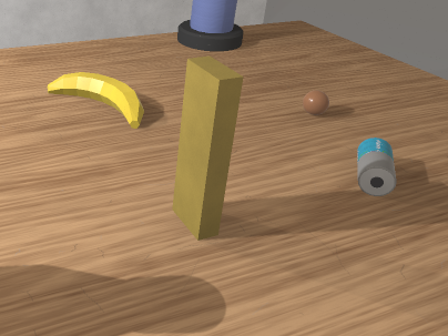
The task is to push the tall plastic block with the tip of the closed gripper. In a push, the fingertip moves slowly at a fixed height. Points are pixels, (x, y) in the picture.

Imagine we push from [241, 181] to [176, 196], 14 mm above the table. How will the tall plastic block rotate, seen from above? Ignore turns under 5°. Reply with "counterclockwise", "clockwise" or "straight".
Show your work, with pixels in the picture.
In the picture, it goes mostly left.
The center of mass is at [203, 151]. Projected to the push's height, it's at [196, 205].
The push's line passes above the center of mass.
Pushing left, above the center of mass, turns it counterclockwise.
Answer: counterclockwise
